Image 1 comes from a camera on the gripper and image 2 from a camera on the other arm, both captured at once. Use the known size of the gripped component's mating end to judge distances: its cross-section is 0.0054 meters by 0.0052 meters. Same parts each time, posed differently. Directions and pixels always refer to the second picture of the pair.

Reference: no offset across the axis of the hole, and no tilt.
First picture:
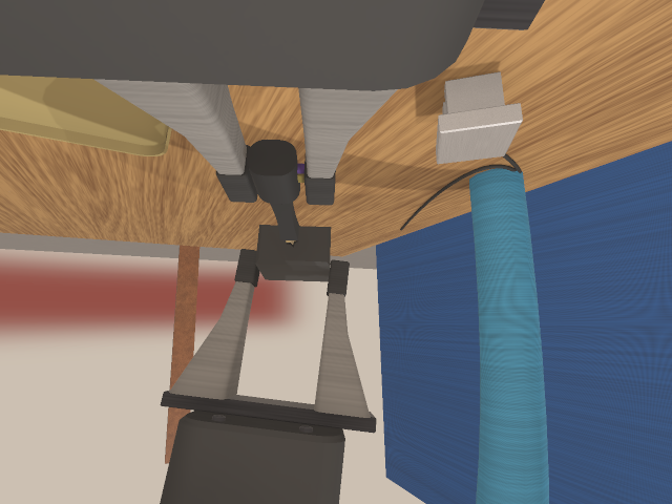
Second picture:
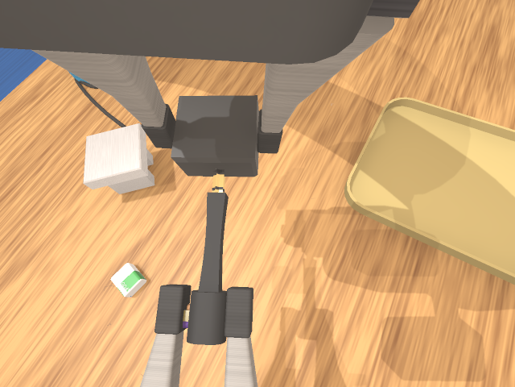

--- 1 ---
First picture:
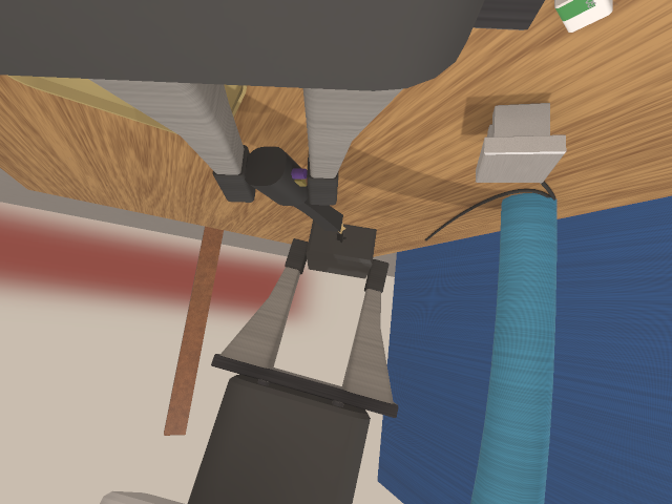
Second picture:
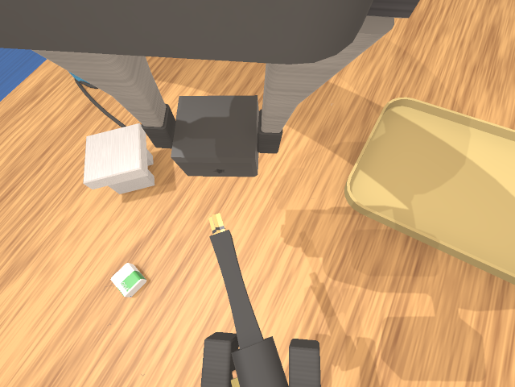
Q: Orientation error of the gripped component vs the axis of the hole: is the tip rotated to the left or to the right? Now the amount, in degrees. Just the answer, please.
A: Left, 19 degrees

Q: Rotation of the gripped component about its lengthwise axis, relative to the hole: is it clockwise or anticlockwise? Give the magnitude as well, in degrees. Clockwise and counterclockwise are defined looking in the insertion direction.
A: Clockwise, 2 degrees

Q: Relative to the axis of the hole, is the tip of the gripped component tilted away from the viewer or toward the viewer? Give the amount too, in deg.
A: Away, 14 degrees

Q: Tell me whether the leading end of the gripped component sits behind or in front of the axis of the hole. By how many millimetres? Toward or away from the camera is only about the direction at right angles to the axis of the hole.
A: In front, 4.0 mm

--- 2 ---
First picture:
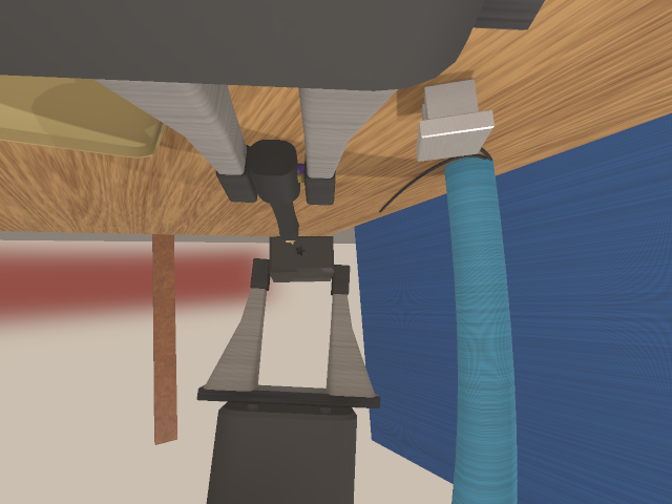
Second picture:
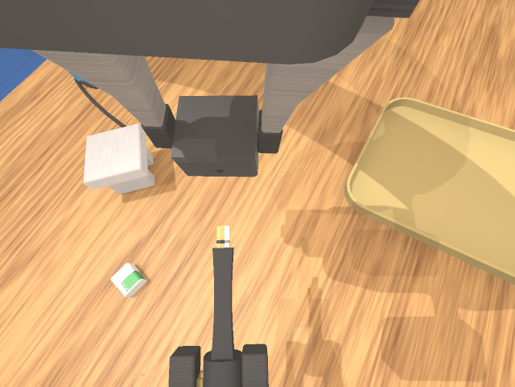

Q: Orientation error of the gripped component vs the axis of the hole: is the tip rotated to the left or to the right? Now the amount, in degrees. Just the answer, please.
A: Left, 4 degrees

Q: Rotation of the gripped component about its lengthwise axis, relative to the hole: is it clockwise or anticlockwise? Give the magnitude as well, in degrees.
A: Clockwise, 4 degrees

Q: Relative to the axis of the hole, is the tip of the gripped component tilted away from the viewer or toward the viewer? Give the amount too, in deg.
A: Toward, 3 degrees

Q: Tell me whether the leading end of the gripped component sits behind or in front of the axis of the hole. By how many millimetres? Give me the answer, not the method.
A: In front, 2.2 mm
